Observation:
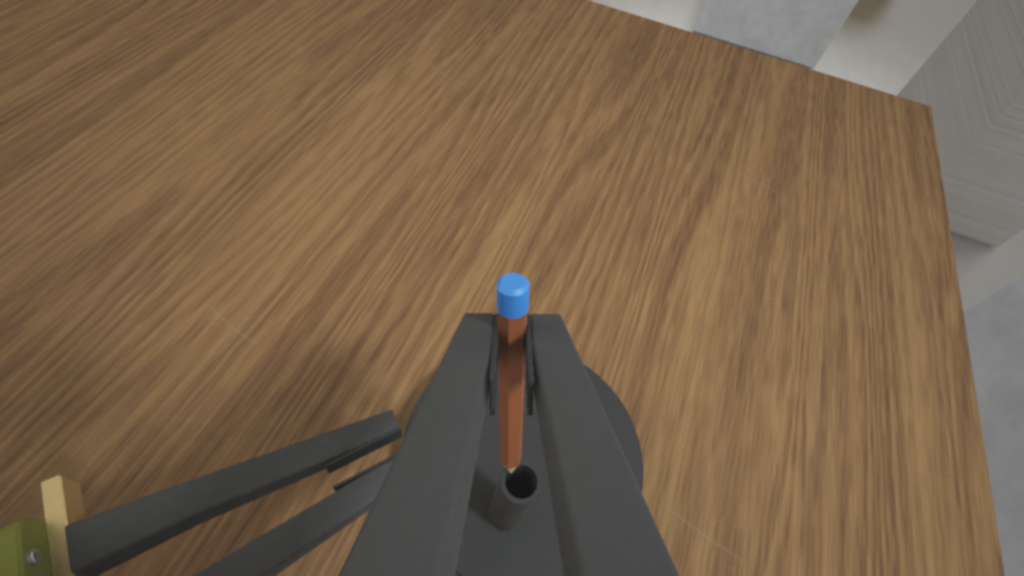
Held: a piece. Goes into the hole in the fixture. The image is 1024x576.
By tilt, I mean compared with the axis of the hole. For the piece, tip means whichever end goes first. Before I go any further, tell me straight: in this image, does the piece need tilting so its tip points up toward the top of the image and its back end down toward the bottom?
Yes
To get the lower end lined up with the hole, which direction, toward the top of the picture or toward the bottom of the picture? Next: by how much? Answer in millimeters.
Down, 3 mm
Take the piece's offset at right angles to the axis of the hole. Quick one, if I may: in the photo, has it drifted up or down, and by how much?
Up, 3 mm
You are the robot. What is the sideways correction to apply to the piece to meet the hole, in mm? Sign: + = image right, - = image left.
+4 mm
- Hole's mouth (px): x=521, y=481
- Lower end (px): x=510, y=472
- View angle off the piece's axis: 26°
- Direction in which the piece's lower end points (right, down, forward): [-0.01, 0.72, 0.70]
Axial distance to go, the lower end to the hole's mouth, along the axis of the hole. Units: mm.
Hard to tell from nearly end-on: probably 0 to 13 mm. A look from the side would help.
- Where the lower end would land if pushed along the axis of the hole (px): x=510, y=473
